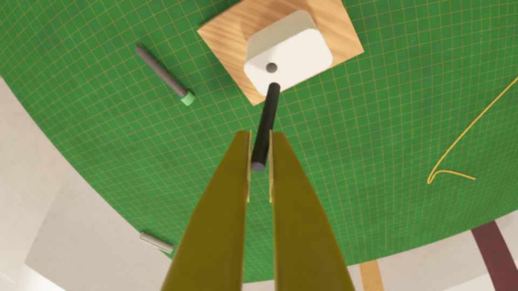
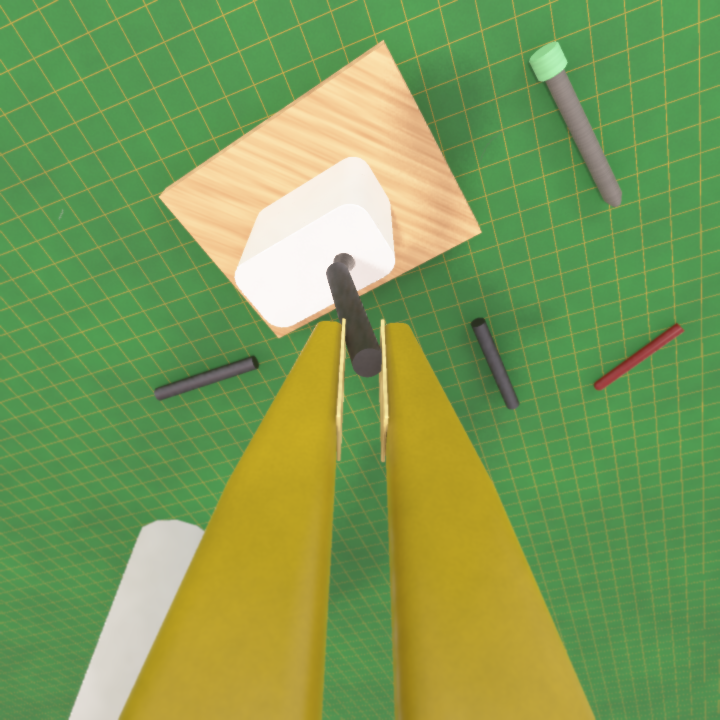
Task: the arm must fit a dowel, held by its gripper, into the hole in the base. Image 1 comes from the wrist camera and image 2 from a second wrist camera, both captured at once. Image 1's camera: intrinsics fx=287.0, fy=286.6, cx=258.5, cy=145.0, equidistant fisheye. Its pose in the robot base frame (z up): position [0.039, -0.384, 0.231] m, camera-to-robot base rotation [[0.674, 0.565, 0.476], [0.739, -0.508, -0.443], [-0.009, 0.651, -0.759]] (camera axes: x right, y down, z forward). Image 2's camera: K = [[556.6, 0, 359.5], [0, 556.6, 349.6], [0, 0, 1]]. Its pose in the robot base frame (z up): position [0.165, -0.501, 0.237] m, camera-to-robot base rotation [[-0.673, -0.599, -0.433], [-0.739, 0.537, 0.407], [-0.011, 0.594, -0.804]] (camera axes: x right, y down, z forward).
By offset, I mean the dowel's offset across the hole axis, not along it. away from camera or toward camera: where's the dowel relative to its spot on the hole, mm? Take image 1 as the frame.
away from camera, 5.2 mm
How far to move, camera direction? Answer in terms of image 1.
5.2 mm toward the camera.
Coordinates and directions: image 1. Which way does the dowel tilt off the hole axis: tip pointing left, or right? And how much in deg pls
right, 10.1 degrees
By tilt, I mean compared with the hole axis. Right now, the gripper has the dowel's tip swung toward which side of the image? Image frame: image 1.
Right
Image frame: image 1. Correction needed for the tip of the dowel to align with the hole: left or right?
left
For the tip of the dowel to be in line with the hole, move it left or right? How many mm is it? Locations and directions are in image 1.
left, 0.9 mm
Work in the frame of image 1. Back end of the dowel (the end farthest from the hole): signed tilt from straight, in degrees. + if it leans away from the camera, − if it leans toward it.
8.0°
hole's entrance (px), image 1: (271, 67)
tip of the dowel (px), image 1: (274, 86)
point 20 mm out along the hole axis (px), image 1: (272, 82)
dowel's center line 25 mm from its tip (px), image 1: (268, 114)
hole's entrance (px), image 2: (343, 263)
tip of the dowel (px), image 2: (337, 273)
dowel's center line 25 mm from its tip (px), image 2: (347, 302)
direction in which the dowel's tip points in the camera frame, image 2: [-0.15, -0.46, 0.88]
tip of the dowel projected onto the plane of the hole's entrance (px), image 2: (339, 250)
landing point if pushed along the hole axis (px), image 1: (273, 74)
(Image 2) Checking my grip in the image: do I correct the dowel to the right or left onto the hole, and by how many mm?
Right, 1.9 mm
